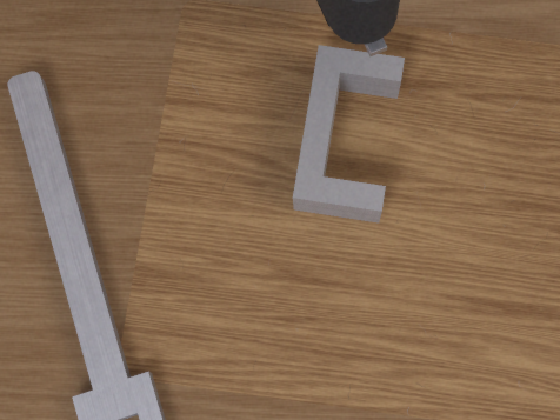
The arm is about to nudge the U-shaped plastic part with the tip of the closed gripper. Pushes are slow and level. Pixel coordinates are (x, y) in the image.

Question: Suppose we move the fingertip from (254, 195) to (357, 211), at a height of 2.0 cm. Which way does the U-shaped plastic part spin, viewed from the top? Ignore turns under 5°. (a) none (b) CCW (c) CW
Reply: b
